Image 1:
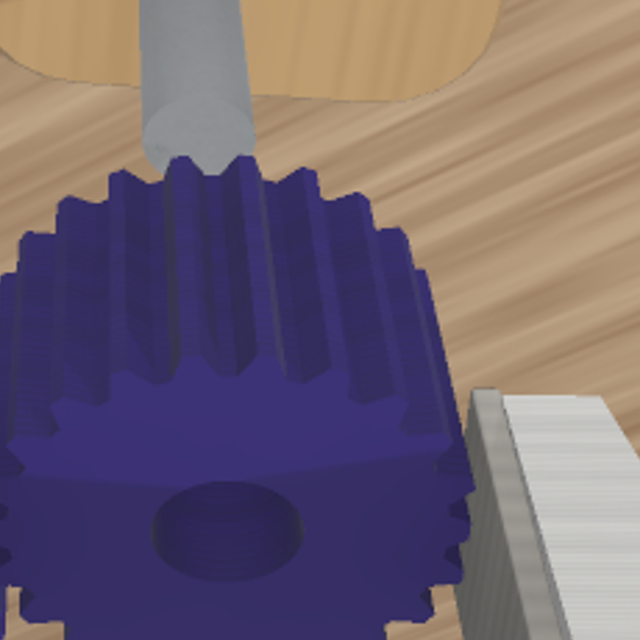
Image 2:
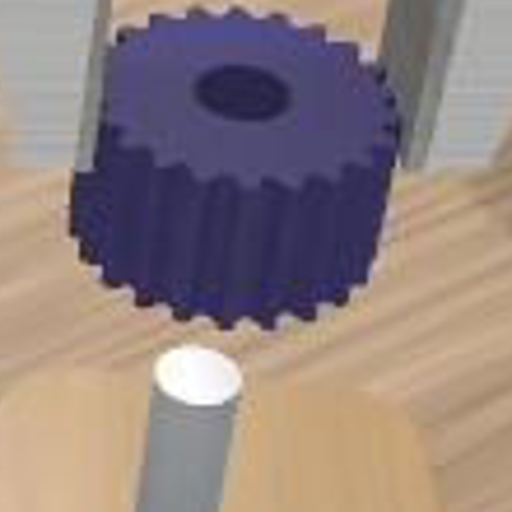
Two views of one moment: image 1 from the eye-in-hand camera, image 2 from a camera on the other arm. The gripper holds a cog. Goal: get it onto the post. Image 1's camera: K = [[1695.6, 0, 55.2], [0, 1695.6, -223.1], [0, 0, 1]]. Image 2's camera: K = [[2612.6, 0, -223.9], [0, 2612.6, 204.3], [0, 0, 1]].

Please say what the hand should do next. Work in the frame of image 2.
It's lined up and straight, so slide it straight on.
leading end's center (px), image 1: (211, 322)
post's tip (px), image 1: (198, 141)
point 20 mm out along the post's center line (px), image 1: (212, 324)
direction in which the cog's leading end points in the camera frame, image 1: [0.03, -0.48, 0.88]
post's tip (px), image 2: (198, 375)
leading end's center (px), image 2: (220, 231)
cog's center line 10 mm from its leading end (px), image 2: (232, 155)
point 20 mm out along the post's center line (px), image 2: (221, 232)
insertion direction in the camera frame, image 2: [-0.02, 0.79, 0.61]
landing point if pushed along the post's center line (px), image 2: (197, 374)
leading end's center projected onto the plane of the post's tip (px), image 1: (198, 140)
